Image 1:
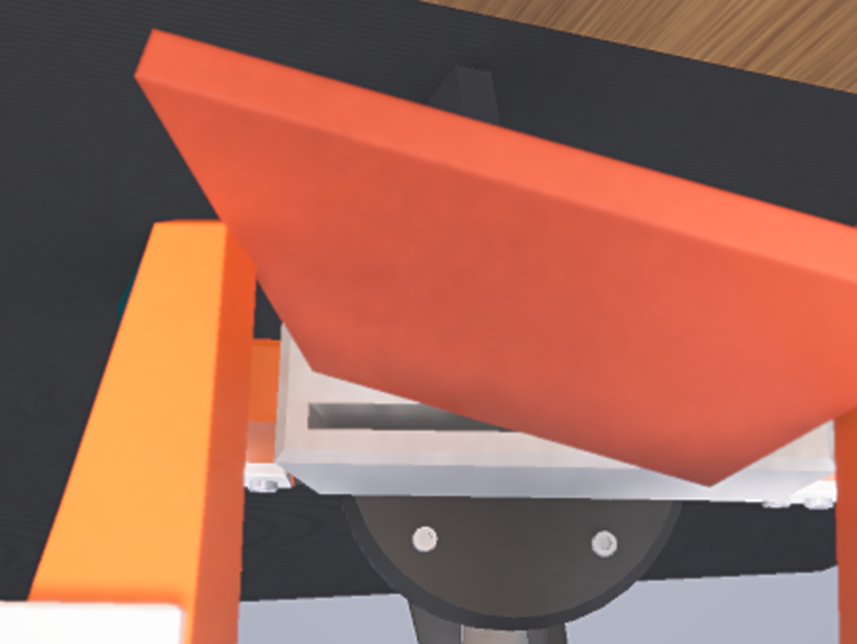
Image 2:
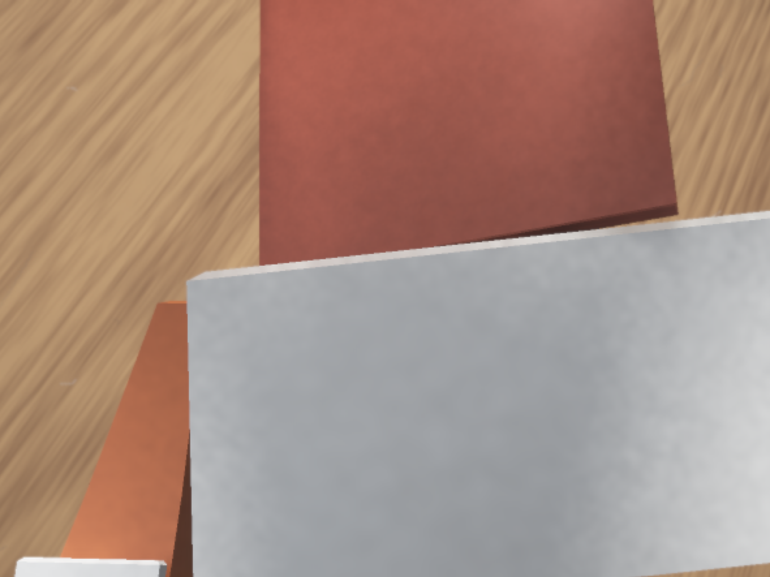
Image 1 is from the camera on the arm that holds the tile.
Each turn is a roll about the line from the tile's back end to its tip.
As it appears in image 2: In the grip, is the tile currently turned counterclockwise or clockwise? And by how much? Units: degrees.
counterclockwise, 15.2°

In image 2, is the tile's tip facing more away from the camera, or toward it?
toward
